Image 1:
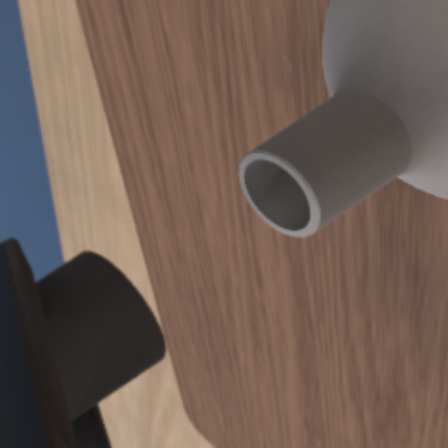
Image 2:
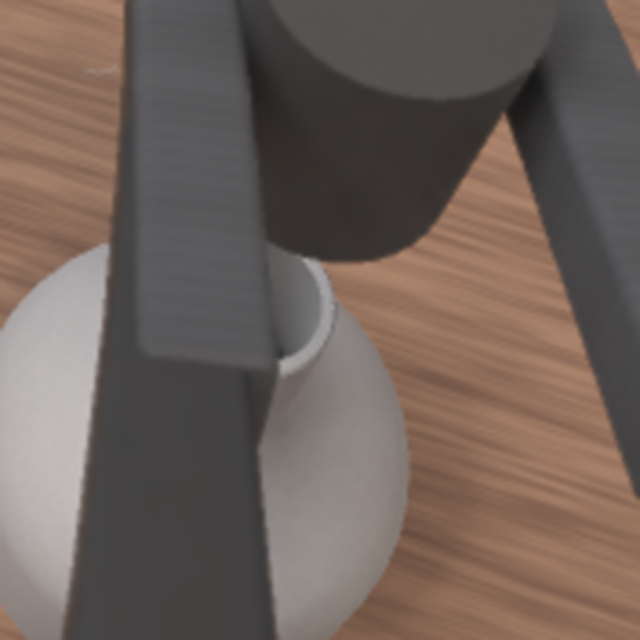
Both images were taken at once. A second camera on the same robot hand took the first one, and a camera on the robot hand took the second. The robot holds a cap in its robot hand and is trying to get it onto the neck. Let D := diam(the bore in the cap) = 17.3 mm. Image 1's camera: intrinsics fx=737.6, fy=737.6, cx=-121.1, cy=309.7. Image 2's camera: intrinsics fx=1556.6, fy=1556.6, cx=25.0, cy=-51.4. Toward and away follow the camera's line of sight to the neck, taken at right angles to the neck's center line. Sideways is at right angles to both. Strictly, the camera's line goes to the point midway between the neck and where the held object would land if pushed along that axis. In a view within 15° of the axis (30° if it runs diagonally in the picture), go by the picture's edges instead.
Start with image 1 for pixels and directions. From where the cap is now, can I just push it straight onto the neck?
Not yet. Move the cap 1 mm toward the top of the picture and 1 mm to the far side. Then guide it straight on.
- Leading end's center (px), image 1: (121, 305)
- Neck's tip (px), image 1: (276, 195)
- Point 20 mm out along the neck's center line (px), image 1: (172, 264)
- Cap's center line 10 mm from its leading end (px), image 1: (68, 340)
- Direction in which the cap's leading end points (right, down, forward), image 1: [0.84, -0.55, 0.05]
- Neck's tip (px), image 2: (254, 297)
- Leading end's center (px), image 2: (325, 148)
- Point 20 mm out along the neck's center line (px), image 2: (299, 199)
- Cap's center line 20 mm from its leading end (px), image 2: (390, 6)
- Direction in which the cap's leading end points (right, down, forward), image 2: [-0.08, 0.60, 0.80]
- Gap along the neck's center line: 31 mm
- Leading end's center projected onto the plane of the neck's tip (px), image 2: (252, 307)
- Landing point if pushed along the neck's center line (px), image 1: (281, 197)

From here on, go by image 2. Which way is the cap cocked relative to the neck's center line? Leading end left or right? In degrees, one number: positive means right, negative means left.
0
